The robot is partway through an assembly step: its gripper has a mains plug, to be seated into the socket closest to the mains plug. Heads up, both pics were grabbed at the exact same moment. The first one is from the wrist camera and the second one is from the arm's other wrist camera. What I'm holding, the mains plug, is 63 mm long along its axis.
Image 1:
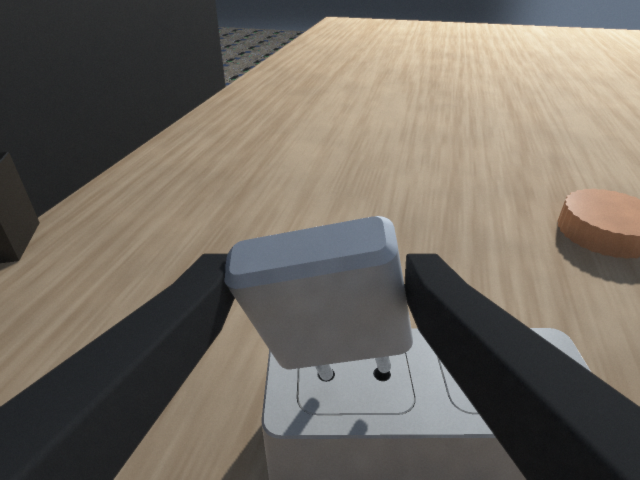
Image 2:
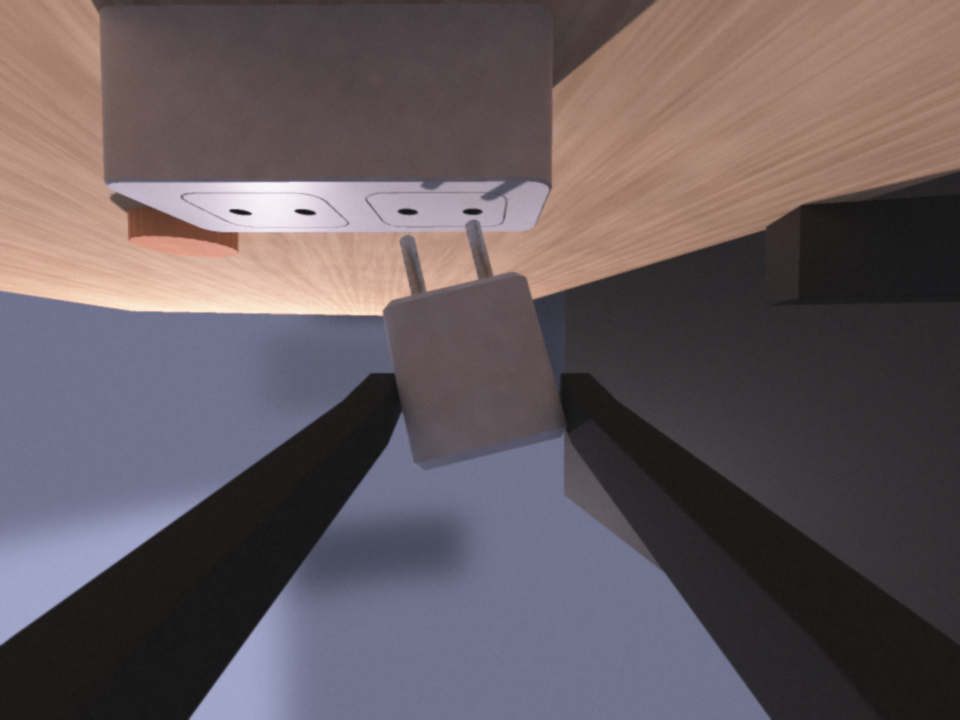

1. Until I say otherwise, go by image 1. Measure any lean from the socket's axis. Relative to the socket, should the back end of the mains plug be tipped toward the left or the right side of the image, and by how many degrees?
Toward the right side, 11.8 degrees
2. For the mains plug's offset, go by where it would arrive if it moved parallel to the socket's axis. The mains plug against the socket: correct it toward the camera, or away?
away
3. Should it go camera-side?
No.
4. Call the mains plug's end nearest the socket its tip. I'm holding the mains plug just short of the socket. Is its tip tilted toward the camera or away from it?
Away from the camera.
